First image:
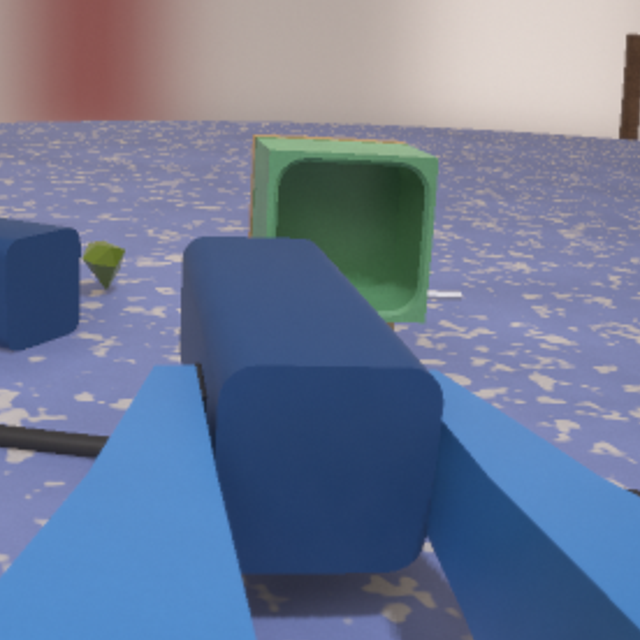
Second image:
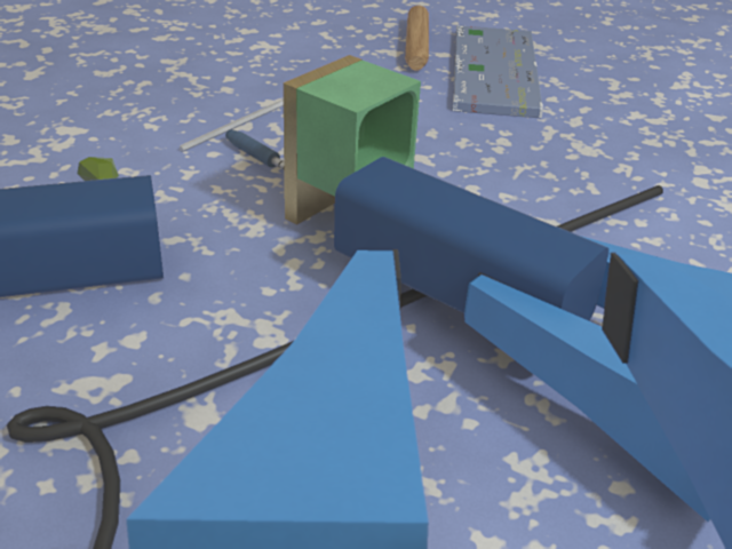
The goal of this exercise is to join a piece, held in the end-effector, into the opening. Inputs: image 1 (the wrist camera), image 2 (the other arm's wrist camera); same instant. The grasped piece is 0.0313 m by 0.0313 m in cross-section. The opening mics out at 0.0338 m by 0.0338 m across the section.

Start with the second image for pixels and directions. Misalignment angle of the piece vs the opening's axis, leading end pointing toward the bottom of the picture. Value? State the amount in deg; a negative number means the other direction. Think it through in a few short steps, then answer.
Leading end at [361, 204]
50 mm back along its center line: [473, 254]
If it were straight, that would be at [472, 255]
The difference has a component of 2.1 px toward the top of the picture
At about 2.89 px/mm, that's 2.1 / 2.89 = 0.7 mm
Its tail end leans asin(0.7 / 50) = 1° that way, so its leading end points toward the bottom of the picture
So: 1
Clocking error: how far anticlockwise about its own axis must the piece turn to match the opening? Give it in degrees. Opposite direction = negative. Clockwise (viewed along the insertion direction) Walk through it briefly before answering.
Across its leading end, its midline runs from [359, 239] to [362, 167]
Matched to the opening, that would run from [359, 239] to [362, 167]
So it's rolled about 0°
So: 0
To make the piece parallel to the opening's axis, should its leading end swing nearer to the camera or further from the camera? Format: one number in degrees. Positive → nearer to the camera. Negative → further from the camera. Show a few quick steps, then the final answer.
Leading end at [361, 204]
50 mm back along its center line: [473, 254]
If it were straight, that would be at [472, 255]
The difference has a component of 0.8 px further from the camera
At about 1.19 px/mm, that's 0.8 / 1.19 = 0.7 mm
Its tail end leans asin(0.7 / 50) = 1° that way, so its leading end points nearer to the camera
So: -1
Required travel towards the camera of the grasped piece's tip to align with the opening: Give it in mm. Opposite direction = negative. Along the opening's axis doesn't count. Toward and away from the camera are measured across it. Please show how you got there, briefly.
The second image: leading end at [361, 204], opening at [387, 142]
The first image: leading end at [251, 306], opening at [350, 238]
Let g be the gap along the axis, d the offset away from the second image's camera, and s the offset downward in the second image
s ≈ 25.2 mm
In the second image it looks -0.3 mm out along the axis: 0.85 g + 0.53 d - 0.02 s = -0.3
In the first image it looks -4.6 mm out along the axis: 0.27 g + 0.96 d + 0.12 s = -4.6
Solving: g = 6.3 mm, d = -9.7 mm
So: -9.7
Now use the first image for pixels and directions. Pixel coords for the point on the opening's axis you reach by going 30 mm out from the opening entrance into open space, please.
[379, 267]
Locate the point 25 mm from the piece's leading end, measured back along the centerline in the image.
[266, 338]
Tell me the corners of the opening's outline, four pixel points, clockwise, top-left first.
[280, 160], [428, 168], [416, 312], [272, 308]
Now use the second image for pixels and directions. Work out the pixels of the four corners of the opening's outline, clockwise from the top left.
[360, 116], [416, 88], [410, 166], [357, 197]
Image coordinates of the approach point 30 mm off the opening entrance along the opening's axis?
[451, 169]
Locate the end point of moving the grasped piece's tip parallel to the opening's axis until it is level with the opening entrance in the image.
[348, 198]
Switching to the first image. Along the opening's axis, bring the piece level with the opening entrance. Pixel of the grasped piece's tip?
[248, 299]
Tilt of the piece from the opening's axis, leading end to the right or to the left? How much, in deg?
1 degree left
